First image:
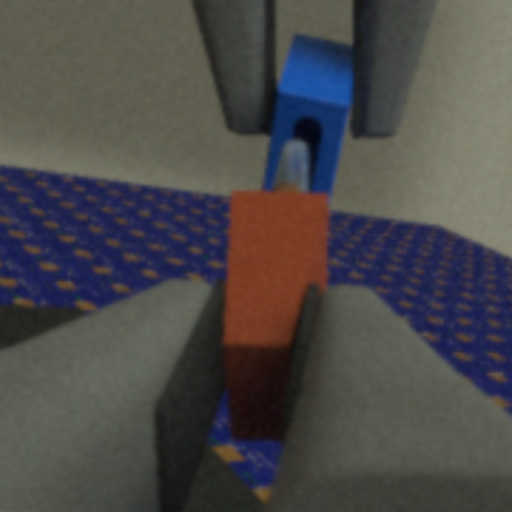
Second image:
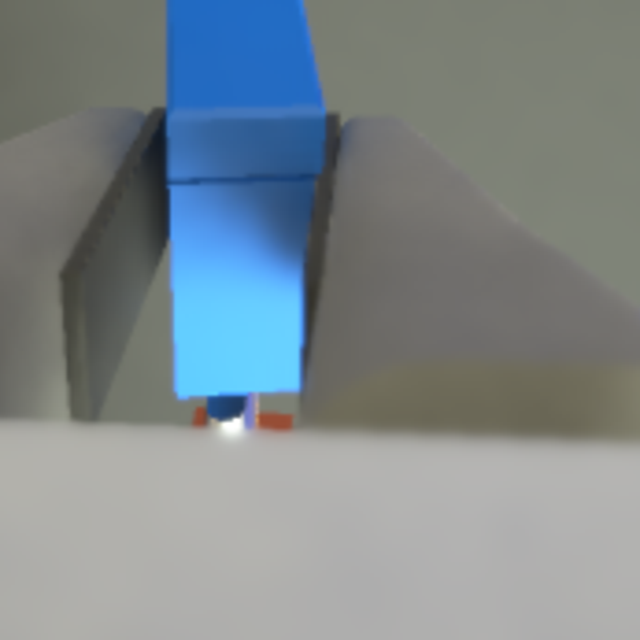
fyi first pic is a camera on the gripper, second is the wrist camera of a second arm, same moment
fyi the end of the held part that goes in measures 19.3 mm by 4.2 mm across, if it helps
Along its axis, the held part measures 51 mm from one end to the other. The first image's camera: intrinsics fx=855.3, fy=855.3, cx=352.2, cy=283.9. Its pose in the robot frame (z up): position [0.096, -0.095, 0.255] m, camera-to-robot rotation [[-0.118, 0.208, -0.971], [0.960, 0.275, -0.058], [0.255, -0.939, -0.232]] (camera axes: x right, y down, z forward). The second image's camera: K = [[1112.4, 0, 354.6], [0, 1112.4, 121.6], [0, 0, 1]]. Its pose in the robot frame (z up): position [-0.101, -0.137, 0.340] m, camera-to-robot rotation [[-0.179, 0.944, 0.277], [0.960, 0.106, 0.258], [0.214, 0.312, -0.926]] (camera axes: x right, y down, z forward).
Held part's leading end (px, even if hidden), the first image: (296, 192)
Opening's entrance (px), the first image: (300, 170)
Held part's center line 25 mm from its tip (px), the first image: (281, 272)
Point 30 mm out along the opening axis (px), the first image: (283, 259)
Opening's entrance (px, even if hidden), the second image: (234, 291)
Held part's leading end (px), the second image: (234, 352)
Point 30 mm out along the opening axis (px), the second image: (233, 471)
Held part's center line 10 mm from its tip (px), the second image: (233, 413)
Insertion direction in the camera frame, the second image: [0.07, -0.80, -0.59]
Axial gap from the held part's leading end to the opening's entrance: 9.0 mm
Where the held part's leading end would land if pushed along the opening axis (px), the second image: (235, 293)
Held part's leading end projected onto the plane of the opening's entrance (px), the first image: (300, 169)

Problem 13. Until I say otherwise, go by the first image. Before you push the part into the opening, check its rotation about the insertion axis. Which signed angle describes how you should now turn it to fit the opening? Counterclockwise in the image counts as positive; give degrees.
-10°

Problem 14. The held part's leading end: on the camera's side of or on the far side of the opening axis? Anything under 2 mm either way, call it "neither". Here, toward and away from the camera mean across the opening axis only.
neither

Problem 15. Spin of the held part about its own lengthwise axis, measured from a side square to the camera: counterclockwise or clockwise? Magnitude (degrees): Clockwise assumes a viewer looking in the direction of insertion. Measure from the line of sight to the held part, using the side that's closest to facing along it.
10° counterclockwise
